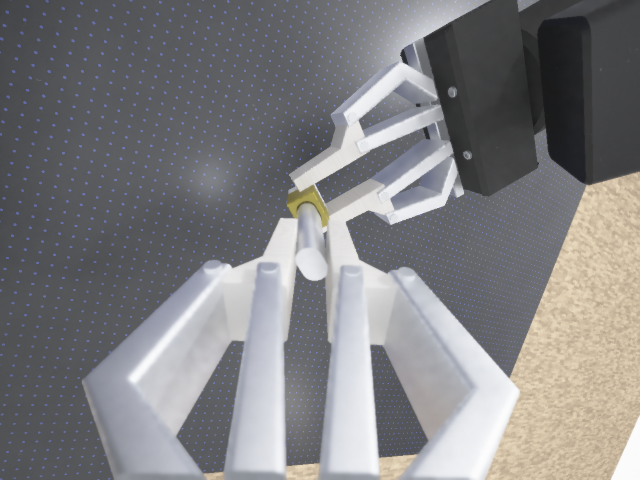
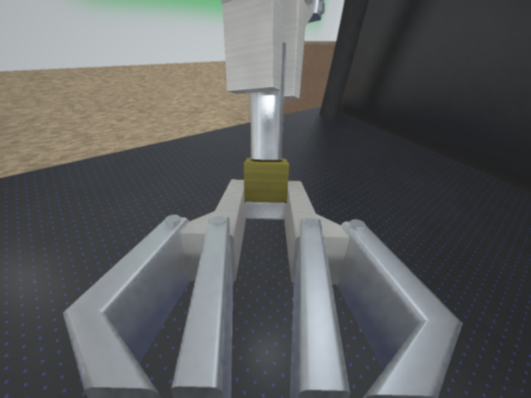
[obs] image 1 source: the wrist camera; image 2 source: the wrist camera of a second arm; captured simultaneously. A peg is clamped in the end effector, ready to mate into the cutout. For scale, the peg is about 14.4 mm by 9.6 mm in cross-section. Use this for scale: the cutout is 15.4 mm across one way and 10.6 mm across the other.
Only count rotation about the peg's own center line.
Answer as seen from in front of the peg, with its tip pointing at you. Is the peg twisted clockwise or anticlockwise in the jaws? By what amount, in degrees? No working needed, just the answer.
30° clockwise
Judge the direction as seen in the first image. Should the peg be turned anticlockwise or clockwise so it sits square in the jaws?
Clockwise
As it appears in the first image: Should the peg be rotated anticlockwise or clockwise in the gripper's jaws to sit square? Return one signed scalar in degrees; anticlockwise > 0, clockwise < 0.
-30
